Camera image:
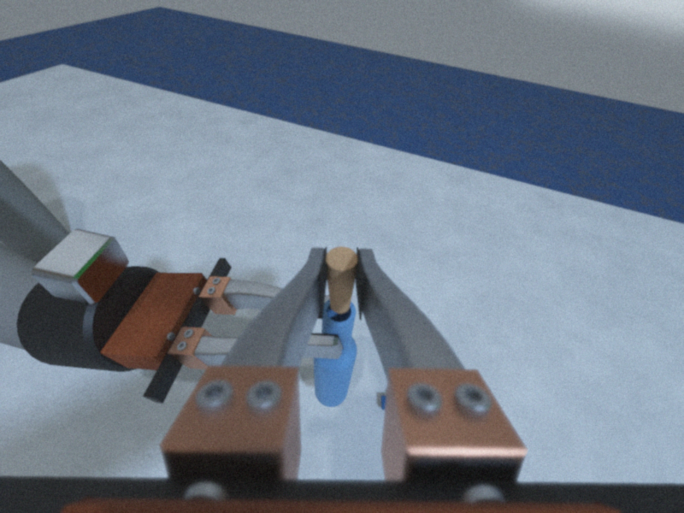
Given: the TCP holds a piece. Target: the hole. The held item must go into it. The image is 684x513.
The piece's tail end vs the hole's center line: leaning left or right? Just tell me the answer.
Left
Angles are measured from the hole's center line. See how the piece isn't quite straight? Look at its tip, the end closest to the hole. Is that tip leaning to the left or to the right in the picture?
Right
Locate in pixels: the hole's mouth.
(339, 310)
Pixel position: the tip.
(340, 304)
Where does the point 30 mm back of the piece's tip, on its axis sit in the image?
(341, 270)
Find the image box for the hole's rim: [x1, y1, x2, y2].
[326, 300, 351, 322]
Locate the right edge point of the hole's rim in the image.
(351, 312)
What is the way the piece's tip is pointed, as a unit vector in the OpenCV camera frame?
[-0.02, 0.65, 0.76]
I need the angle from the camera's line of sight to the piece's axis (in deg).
31°
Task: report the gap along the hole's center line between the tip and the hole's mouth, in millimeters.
5.0 mm
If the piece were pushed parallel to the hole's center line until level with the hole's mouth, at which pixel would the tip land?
(339, 309)
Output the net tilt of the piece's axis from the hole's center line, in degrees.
2°
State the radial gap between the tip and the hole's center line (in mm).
1.0 mm
